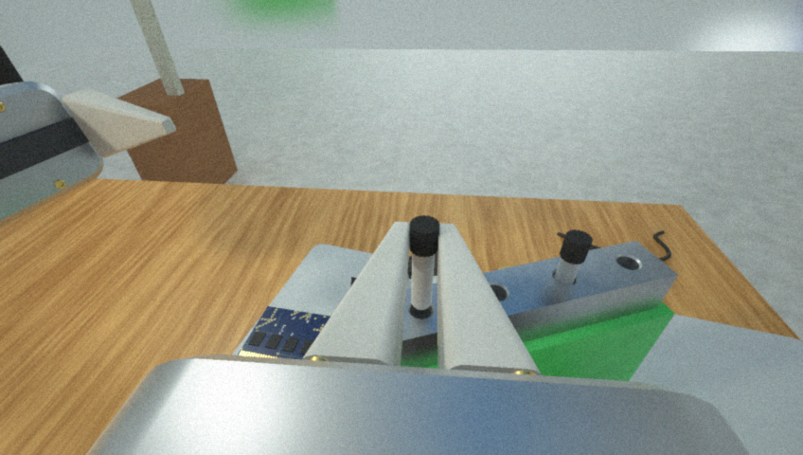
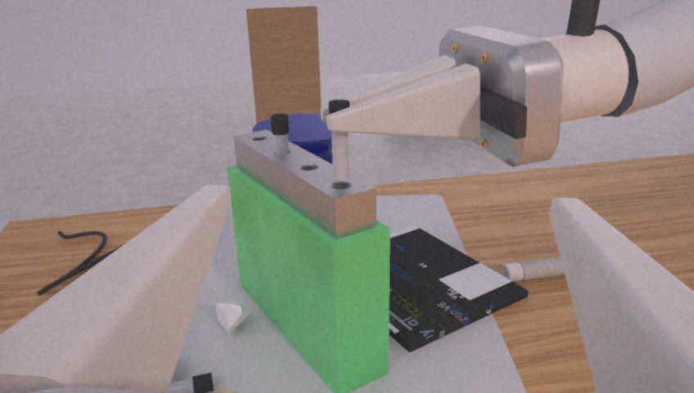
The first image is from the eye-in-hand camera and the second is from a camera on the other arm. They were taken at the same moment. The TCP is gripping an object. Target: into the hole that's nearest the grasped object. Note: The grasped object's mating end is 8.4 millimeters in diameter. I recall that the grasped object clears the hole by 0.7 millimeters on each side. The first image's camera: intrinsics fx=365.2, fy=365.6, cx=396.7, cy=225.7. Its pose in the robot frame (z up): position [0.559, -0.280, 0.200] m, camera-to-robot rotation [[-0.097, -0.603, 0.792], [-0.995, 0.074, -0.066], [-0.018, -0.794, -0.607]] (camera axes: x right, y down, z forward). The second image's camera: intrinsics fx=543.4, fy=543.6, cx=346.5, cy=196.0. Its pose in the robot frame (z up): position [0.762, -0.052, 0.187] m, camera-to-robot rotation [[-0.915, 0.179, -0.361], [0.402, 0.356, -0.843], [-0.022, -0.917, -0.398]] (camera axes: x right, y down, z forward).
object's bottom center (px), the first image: [421, 302]
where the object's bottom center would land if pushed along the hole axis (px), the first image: [421, 308]
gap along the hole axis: 3.8 mm
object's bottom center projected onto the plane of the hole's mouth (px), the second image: [341, 185]
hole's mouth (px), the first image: [421, 308]
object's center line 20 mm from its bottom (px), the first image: [422, 267]
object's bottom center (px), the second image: [341, 178]
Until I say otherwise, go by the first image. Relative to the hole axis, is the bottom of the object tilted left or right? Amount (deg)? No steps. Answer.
0.4° left
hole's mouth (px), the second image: [341, 185]
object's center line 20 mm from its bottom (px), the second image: [340, 142]
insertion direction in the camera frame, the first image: [0.02, 0.79, 0.61]
